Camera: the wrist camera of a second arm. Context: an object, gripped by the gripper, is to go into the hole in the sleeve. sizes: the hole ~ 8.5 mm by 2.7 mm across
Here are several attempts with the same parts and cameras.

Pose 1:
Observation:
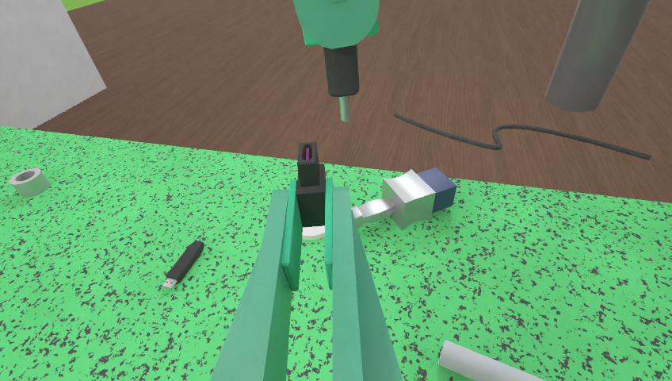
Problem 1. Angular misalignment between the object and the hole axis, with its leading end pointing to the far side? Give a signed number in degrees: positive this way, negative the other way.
-3
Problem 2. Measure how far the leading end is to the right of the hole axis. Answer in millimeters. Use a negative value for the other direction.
11.4

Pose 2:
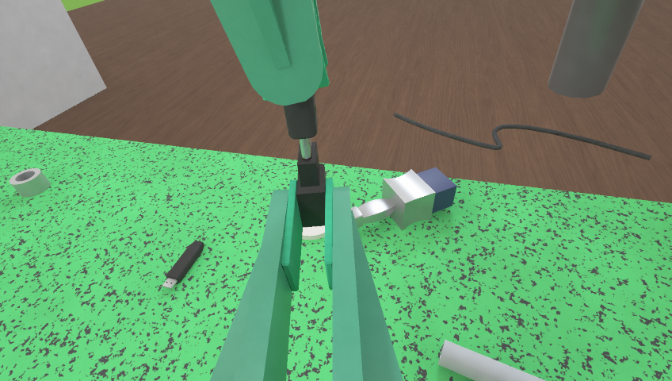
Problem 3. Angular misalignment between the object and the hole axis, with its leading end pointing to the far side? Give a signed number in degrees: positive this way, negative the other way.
0
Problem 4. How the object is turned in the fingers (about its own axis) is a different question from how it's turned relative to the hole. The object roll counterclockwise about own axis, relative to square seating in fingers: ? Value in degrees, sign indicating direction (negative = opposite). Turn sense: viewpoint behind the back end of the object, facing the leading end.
0
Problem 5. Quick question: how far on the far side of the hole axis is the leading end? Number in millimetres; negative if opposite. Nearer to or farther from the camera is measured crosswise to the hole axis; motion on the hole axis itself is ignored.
0.0
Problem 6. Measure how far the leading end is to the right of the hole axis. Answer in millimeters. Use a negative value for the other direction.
0.0

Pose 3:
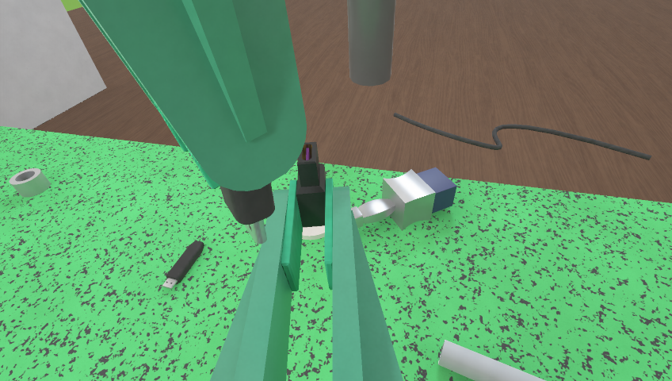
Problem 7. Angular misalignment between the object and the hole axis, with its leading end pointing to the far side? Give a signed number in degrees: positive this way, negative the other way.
-1
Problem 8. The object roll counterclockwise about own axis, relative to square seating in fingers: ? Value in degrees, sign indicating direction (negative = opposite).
-3
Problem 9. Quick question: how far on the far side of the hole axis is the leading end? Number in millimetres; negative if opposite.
-28.6
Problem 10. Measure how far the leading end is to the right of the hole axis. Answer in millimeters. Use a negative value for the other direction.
-15.8
